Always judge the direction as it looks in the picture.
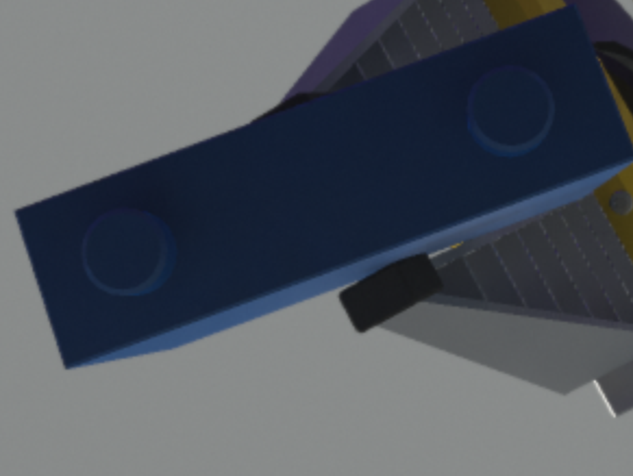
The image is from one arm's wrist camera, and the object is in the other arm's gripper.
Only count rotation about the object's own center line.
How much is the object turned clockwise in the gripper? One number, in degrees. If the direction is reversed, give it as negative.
+8
